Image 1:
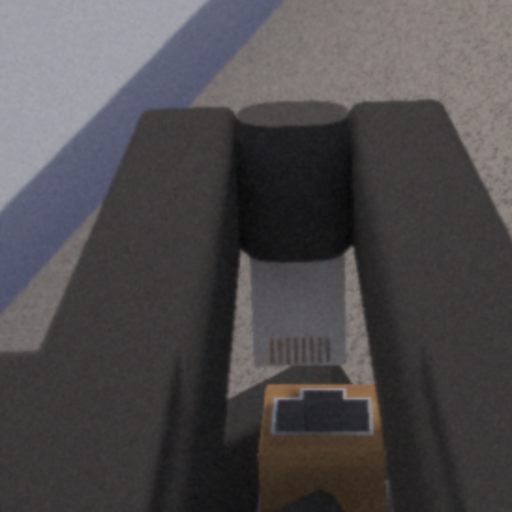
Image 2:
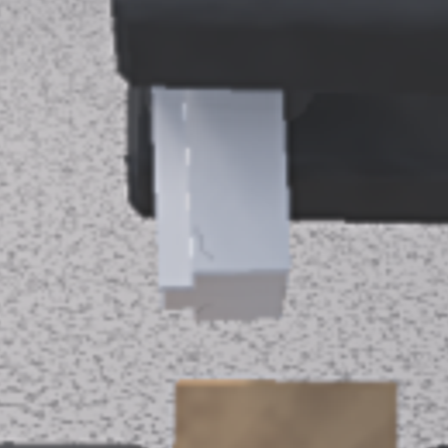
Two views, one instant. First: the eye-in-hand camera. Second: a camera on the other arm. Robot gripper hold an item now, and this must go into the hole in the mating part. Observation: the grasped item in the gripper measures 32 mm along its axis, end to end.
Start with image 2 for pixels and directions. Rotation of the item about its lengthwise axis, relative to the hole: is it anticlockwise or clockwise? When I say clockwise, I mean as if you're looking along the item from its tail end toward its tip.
Anticlockwise
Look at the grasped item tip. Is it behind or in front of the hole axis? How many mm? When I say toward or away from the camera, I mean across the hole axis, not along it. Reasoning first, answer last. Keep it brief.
Image 2: tip at (239, 298), hole at (286, 404)
Image 1: tip at (300, 353), hole at (322, 415)
Let g be the gap along the axis, d the offset away from image 2's camera, and s the offset to the right in image 2
s ≈ -3.3 mm
In image 2 it looks 7.4 mm out along the axis: 0.97 g - 0.22 d = 7.4
In image 1 it looks -2.7 mm across the axis (right is positive): 1.0 d - 0.02 s = -2.7
Solving: g = 7.0 mm, d = -2.8 mm
Answer: 2.8 mm in front
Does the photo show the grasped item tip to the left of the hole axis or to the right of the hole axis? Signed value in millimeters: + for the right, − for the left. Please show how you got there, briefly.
Tip at (239, 298), hole at (286, 404)
Gap along the axis ≈ 6.9 mm
Pushed straight in, it lands at (237, 395)
Its miss has a component of 48.4 px to the left
Scale that way ≈ 14.45 px/mm
Offset = 48.4 / 14.45 = 3.3 mm
Answer: -3.3
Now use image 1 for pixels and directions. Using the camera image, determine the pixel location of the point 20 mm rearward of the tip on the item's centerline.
(295, 206)
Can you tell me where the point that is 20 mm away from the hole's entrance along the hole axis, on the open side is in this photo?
(318, 273)
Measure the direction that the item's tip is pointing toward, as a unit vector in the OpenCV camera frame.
[0.03, 0.98, 0.22]
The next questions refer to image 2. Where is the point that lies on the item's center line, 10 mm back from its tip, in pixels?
(233, 162)
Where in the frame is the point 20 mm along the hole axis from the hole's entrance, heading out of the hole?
(287, 135)
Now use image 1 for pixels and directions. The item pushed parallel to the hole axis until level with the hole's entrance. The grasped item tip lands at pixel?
(301, 400)
